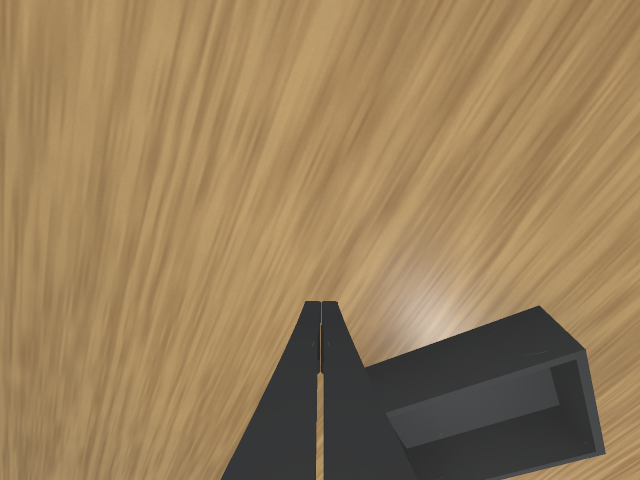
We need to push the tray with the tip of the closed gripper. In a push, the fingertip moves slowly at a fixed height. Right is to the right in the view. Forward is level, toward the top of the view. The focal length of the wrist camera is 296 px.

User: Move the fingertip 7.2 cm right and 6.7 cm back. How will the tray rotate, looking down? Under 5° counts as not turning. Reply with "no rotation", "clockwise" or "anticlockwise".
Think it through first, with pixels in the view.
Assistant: The push goes from (321, 307) to (470, 420).
In the view, it goes mostly right.
The center of mass is at (468, 403). Projected to the push's height, it's at (480, 428).
The push's line passes through the center of mass.
Pushing right, through the center of mass, slides it with almost no turn.
Answer: no rotation
